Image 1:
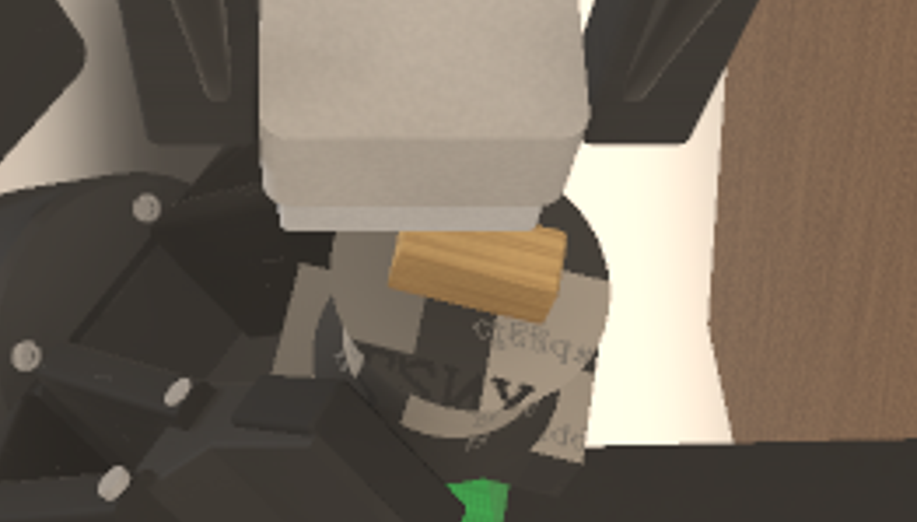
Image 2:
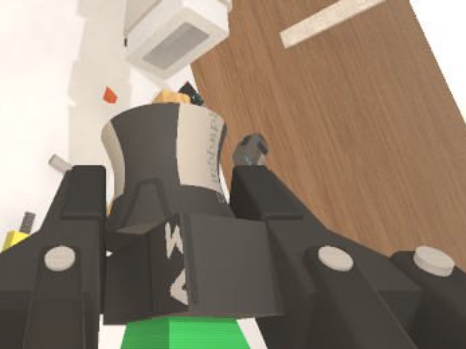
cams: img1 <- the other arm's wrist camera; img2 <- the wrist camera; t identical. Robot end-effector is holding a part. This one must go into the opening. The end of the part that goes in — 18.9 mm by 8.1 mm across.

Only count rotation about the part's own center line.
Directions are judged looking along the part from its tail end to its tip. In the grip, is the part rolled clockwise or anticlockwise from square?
clockwise
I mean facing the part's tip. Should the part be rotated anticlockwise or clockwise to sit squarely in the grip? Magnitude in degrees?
clockwise, 20.2°
